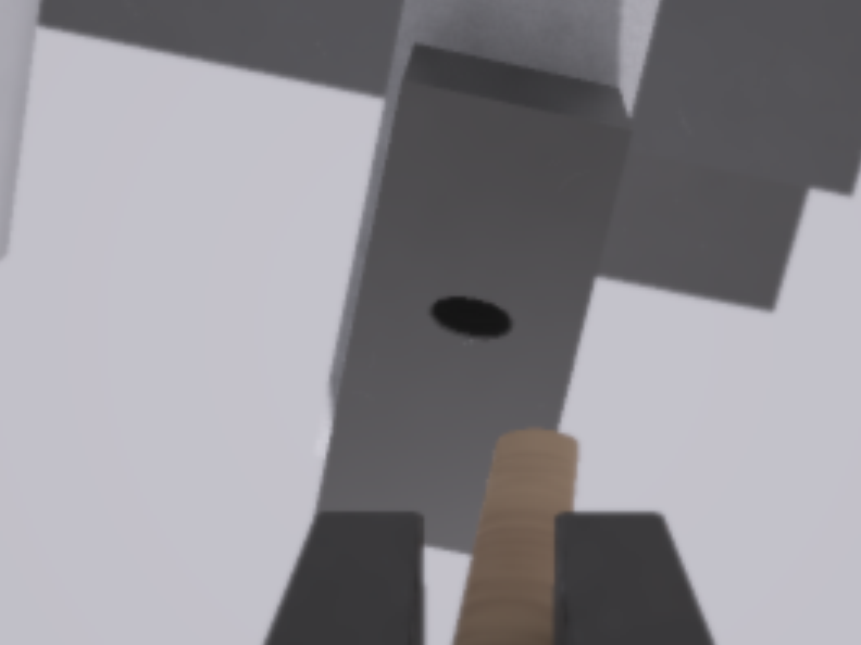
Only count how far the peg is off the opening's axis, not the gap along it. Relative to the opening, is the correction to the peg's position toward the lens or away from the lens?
Toward the lens

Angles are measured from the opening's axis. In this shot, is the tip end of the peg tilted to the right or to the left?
It's tilted to the right.

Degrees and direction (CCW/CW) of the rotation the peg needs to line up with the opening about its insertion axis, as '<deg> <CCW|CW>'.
12 CW

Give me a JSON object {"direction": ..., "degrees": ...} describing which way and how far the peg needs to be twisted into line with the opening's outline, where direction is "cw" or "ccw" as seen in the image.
{"direction": "cw", "degrees": 12}

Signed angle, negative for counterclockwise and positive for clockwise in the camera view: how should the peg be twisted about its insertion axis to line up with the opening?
12°

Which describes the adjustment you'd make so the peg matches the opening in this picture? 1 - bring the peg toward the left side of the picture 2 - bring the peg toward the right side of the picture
1

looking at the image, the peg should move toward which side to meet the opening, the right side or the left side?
the left side
